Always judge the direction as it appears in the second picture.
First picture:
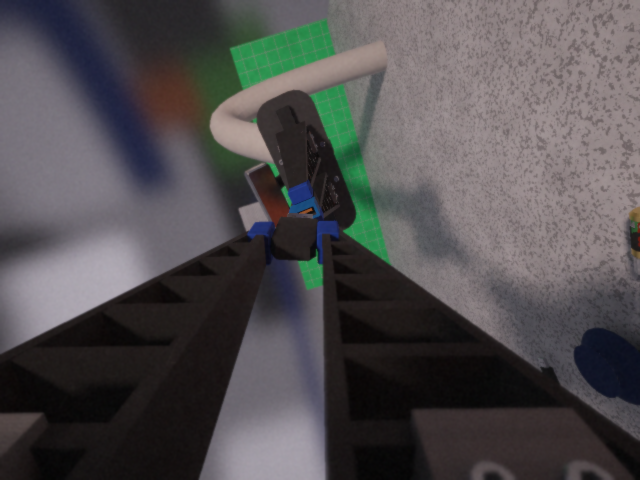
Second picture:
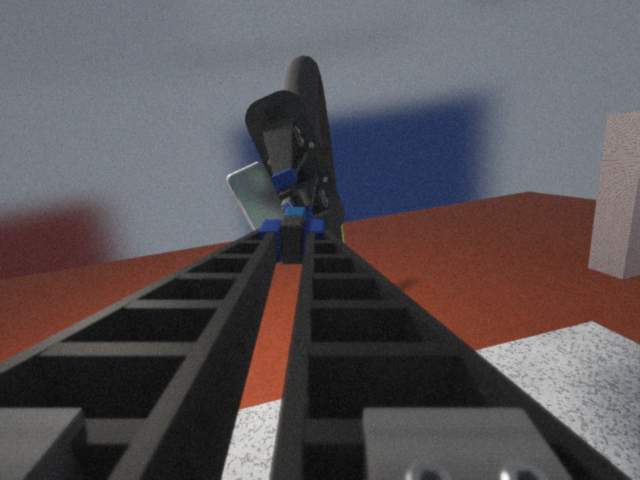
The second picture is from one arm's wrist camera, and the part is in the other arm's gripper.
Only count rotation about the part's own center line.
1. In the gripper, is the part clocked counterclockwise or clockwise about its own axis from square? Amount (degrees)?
Counterclockwise, 4°
